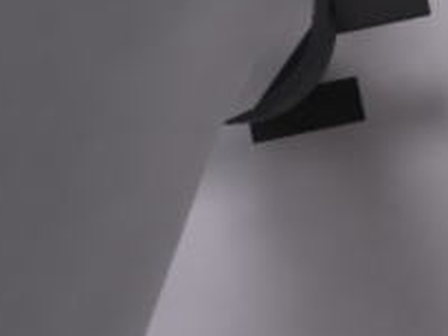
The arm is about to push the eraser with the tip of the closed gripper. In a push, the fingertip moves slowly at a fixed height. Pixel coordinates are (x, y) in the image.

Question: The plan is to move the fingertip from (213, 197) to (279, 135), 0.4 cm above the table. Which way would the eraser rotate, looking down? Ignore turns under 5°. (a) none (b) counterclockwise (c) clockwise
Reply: c
